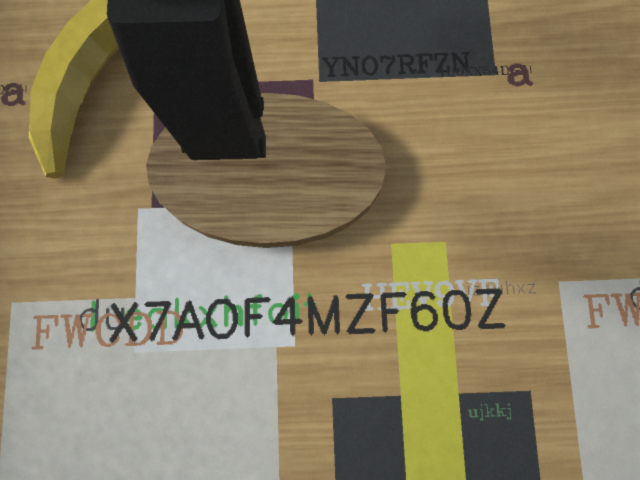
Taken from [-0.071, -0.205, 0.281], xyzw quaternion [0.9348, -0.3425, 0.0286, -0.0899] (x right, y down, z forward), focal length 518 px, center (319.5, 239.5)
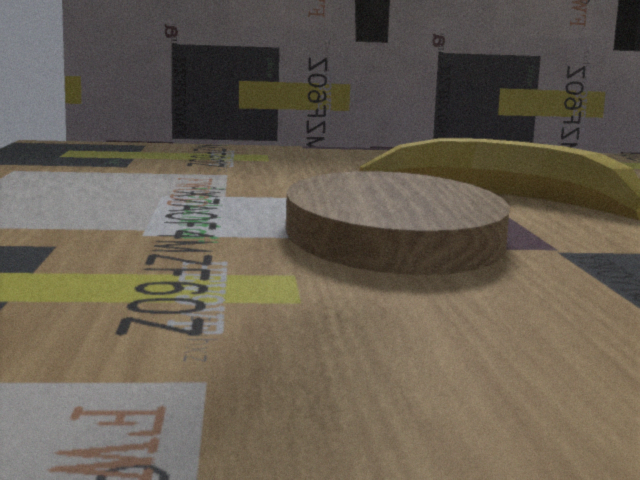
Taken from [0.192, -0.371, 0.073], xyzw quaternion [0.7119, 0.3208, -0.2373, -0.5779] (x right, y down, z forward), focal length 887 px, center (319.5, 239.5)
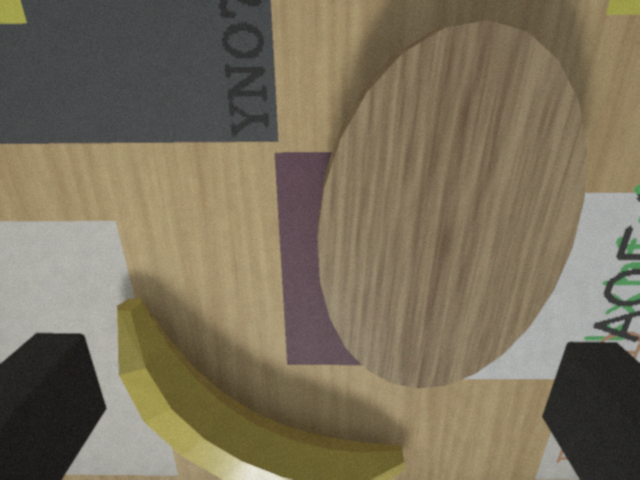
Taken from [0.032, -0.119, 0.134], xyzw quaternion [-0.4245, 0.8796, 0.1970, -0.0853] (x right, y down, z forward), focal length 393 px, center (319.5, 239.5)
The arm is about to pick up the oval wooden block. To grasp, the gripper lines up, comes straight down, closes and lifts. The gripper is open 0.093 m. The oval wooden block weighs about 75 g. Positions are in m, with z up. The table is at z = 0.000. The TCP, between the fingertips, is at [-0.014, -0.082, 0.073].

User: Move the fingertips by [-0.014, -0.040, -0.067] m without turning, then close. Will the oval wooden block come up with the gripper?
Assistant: Yes.

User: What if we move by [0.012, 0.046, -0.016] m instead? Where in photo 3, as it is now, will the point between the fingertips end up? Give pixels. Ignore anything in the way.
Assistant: [159, 385]

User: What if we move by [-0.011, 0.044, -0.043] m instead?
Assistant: [244, 363]

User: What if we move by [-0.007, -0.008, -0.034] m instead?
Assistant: [362, 290]

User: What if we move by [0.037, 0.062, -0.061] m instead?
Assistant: [125, 269]

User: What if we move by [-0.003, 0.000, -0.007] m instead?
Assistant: [331, 360]

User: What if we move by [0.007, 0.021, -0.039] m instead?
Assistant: [256, 302]

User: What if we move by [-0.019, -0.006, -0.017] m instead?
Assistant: [387, 363]

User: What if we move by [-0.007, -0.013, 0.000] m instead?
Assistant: [394, 367]
